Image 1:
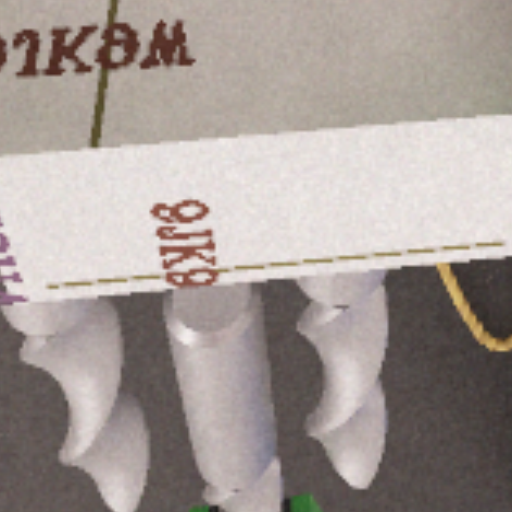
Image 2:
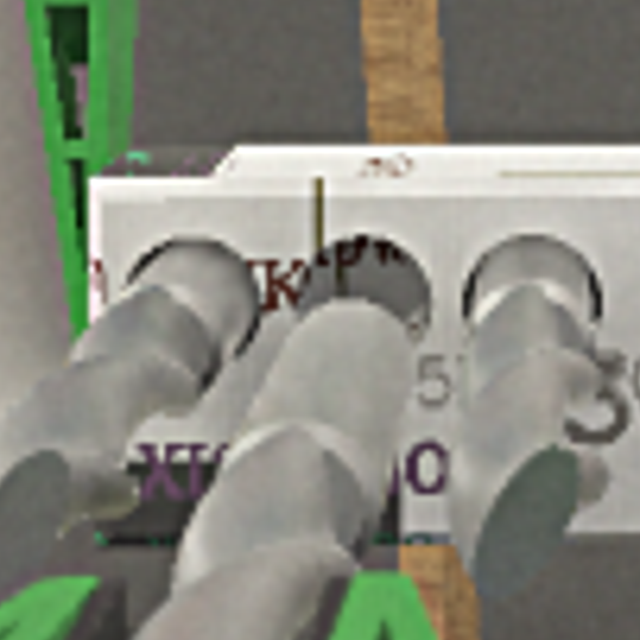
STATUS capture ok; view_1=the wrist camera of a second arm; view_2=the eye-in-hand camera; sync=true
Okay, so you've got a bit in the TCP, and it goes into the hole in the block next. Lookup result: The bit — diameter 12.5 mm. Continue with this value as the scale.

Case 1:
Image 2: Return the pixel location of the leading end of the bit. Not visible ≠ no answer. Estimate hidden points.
[350, 363]

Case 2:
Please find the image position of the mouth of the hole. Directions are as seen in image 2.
[362, 304]

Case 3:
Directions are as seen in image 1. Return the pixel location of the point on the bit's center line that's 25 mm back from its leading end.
[225, 381]

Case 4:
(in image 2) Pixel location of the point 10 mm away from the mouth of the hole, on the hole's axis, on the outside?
[354, 323]

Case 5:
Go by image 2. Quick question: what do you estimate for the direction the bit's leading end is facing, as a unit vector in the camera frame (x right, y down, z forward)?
[-0.04, -0.09, 1.00]

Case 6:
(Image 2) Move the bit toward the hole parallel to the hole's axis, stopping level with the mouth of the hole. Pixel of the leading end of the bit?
[372, 306]

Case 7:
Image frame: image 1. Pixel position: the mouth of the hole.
[183, 182]

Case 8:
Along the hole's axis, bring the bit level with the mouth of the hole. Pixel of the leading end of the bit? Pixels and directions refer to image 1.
[192, 178]

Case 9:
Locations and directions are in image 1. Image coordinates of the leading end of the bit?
[211, 293]

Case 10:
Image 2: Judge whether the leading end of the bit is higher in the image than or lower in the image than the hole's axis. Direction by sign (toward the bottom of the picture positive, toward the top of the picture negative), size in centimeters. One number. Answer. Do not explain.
0.03

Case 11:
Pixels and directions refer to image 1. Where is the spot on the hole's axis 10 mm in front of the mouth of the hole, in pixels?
[191, 228]

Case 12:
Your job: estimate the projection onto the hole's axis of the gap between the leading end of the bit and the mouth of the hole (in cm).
2.65 cm
